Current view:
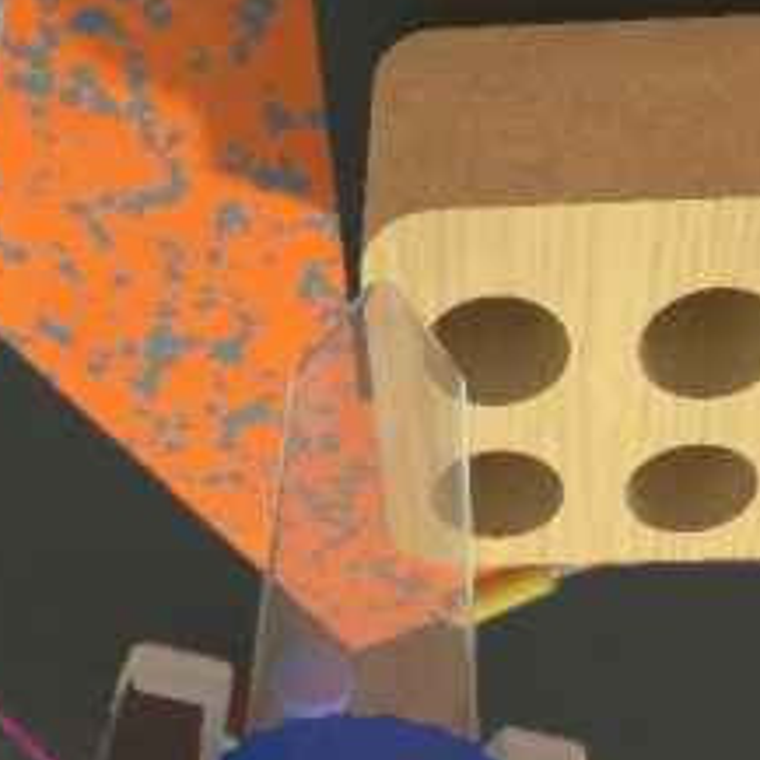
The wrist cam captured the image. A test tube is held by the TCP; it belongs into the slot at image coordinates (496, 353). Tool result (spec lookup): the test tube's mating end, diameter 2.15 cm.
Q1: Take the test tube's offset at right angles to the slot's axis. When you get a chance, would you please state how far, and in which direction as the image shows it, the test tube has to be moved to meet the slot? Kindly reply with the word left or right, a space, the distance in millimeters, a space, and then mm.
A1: right 15.9 mm
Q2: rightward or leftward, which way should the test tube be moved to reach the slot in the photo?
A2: rightward
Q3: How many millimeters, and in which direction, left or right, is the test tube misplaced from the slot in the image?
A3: 15.9 mm, left
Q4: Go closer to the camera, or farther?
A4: Farther.
